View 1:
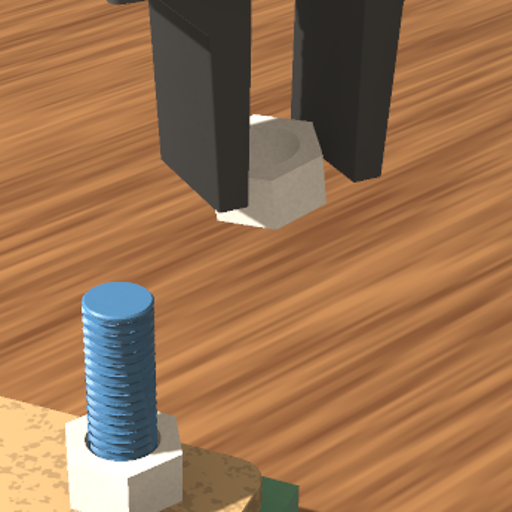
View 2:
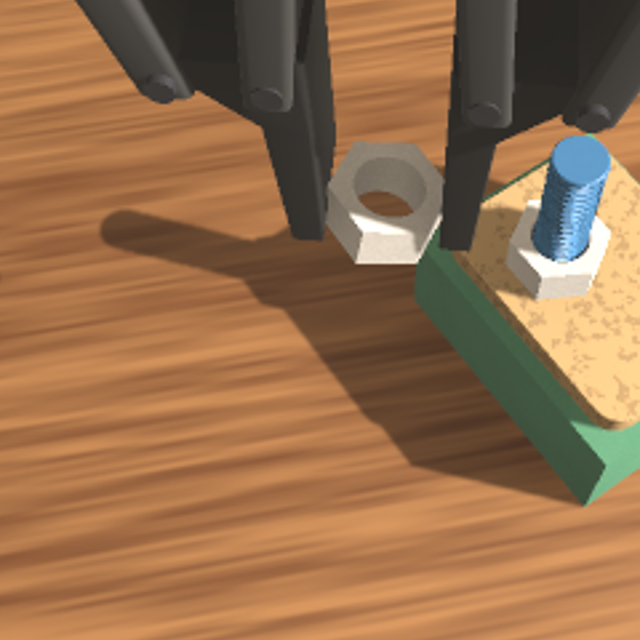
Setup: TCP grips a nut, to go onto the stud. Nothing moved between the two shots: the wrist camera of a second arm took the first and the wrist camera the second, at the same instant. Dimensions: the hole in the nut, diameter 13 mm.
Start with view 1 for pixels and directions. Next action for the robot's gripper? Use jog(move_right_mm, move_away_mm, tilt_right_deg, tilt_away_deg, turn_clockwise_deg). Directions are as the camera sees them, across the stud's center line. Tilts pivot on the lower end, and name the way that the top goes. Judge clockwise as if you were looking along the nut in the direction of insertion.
jog(-25.2, -32.4, 7, 6, 0)

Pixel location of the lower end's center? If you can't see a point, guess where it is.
x=267, y=196

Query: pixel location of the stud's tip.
x=117, y=298

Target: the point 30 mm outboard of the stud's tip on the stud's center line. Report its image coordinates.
x=111, y=125

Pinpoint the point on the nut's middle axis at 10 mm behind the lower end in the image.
x=262, y=147

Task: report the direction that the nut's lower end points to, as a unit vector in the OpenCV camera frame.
[0.10, 0.75, 0.66]

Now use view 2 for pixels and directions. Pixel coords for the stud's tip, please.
x=581, y=159

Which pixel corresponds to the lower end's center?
x=381, y=220

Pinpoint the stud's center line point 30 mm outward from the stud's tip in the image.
x=609, y=50

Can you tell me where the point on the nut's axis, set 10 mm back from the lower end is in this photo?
x=389, y=187

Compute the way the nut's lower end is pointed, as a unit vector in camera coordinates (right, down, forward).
[-0.17, 0.41, 0.89]

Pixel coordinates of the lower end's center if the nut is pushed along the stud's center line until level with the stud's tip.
x=381, y=225

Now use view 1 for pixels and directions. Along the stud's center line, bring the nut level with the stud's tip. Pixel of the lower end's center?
x=267, y=205

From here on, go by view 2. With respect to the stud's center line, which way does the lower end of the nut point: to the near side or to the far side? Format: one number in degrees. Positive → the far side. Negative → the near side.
-3.4

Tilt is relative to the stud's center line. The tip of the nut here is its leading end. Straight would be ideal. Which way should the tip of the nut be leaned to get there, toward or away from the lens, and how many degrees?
Away from the lens, 3.4°
